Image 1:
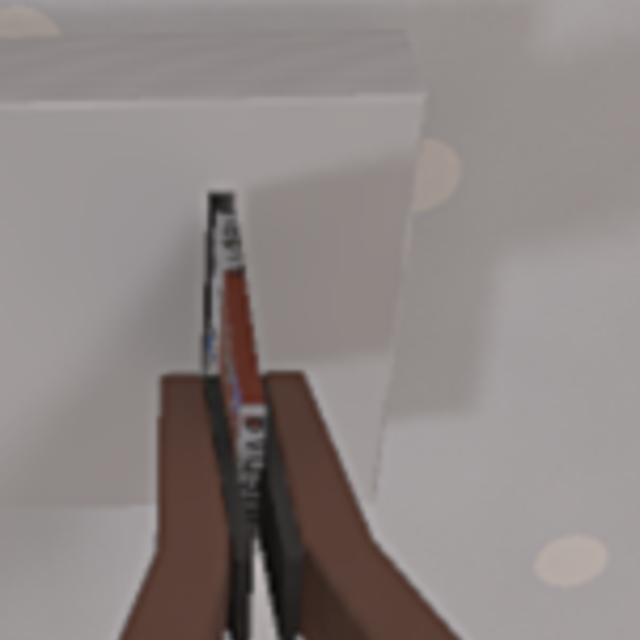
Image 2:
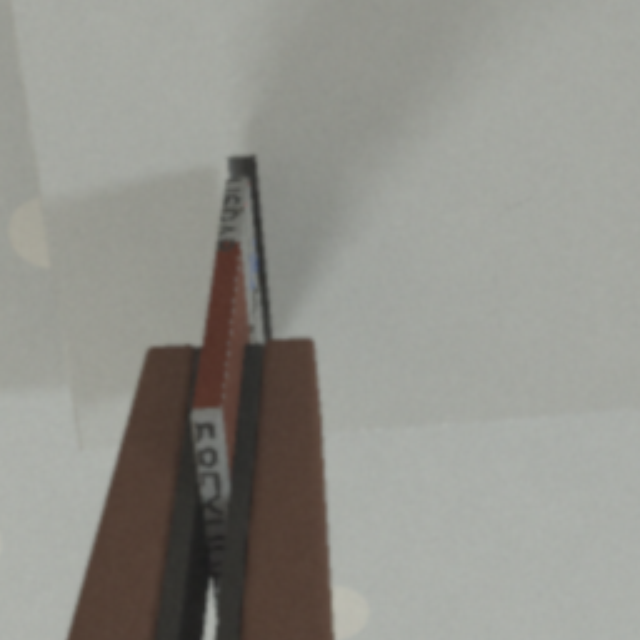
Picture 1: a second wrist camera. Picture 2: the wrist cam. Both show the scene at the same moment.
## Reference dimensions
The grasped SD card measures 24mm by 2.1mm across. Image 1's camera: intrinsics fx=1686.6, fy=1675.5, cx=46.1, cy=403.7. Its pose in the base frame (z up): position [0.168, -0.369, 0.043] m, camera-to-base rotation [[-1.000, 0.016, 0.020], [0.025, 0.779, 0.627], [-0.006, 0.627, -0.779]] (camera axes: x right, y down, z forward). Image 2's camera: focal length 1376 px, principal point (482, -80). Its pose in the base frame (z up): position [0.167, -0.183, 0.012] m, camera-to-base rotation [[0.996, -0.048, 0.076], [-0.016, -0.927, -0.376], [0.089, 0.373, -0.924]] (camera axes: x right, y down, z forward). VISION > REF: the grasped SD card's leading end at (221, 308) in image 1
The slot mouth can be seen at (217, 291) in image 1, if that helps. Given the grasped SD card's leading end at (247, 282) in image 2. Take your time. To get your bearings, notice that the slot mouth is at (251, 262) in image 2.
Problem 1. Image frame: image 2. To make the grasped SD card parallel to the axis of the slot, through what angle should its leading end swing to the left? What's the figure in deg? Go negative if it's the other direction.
0

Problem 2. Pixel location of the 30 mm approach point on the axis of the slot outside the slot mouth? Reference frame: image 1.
(241, 478)

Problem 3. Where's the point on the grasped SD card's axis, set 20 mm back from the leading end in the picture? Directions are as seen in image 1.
(236, 430)

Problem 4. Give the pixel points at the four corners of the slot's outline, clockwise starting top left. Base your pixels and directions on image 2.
(226, 156), (256, 154), (274, 361), (247, 363)

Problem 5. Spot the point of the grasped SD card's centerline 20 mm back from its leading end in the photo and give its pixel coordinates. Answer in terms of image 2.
(232, 429)

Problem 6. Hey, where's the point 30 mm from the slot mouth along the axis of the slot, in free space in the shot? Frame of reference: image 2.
(226, 490)

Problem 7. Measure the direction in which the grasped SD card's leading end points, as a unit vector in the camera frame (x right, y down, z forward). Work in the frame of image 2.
[-0.09, -0.37, 0.92]

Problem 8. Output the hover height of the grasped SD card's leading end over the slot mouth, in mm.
3.2

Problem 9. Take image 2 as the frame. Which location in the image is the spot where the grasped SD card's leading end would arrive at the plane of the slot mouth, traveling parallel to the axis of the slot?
(249, 263)

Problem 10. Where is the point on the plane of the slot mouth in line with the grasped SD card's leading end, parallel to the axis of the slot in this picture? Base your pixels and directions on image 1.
(219, 291)

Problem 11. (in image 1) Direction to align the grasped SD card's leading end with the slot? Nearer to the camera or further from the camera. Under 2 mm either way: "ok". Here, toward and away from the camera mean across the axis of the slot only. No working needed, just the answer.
ok

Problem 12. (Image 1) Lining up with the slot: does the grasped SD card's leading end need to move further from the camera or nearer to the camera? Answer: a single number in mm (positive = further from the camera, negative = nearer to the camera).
0.0
